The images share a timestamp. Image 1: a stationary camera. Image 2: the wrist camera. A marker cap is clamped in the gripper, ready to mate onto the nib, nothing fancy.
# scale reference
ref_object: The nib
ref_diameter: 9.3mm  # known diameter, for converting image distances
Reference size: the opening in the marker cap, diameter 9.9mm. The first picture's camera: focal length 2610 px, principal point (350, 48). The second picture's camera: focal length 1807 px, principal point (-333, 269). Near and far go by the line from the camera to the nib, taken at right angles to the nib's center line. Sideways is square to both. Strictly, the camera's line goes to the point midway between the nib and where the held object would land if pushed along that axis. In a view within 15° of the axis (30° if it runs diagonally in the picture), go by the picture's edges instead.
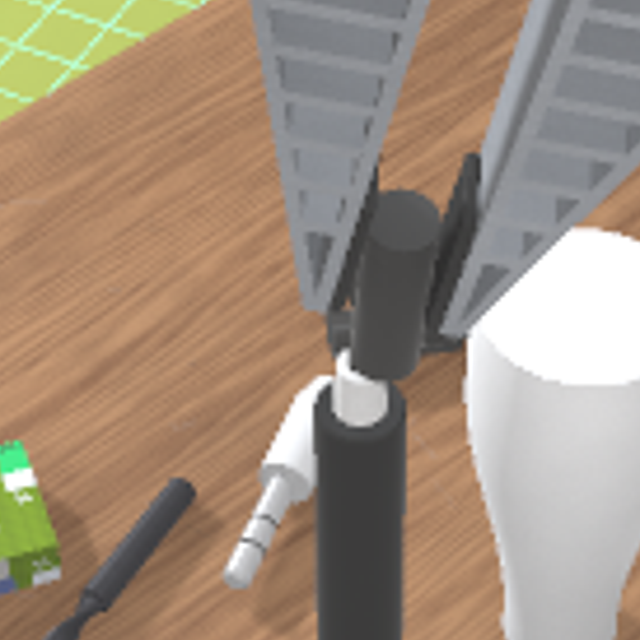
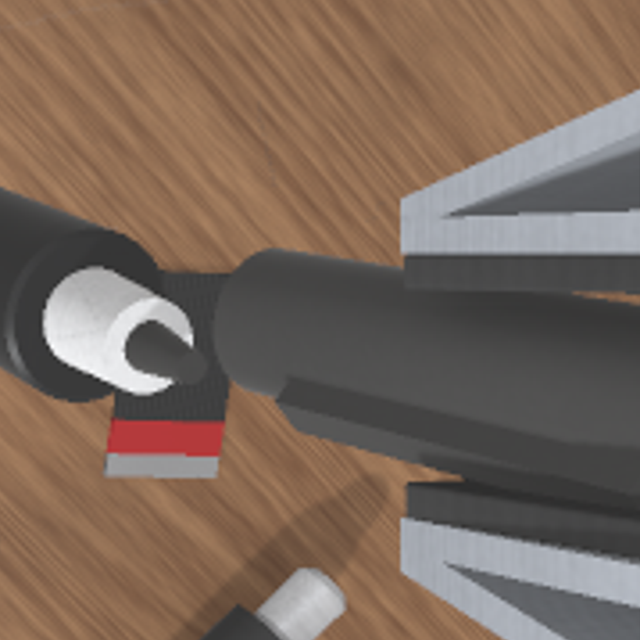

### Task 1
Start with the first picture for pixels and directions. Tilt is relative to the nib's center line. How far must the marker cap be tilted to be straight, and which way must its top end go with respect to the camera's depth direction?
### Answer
11 degrees, top end away from the camera

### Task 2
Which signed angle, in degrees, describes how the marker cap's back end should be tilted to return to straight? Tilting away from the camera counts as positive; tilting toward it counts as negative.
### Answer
+11°

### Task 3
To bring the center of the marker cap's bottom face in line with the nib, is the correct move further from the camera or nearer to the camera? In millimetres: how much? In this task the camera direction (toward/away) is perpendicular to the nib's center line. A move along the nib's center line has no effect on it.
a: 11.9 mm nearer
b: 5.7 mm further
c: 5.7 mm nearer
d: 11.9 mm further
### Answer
b

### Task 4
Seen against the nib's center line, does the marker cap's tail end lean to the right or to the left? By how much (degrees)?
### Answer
4 deg right
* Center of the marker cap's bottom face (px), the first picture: (384, 354)
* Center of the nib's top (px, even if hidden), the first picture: (360, 335)
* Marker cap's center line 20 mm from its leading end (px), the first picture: (393, 289)
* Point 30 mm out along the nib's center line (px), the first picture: (361, 207)
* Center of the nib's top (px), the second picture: (191, 367)
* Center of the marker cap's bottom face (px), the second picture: (267, 320)
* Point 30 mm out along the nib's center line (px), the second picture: (426, 483)
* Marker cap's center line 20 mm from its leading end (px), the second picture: (469, 362)
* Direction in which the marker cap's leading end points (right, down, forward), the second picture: [-0.43, -0.12, 0.90]
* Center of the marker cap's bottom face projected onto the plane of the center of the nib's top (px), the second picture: (257, 316)
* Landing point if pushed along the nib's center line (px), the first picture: (384, 360)

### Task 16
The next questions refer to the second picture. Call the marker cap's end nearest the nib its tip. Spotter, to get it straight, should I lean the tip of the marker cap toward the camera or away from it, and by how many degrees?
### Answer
Away from the camera, 9°

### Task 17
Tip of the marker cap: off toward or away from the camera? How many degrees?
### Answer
Toward, 9°
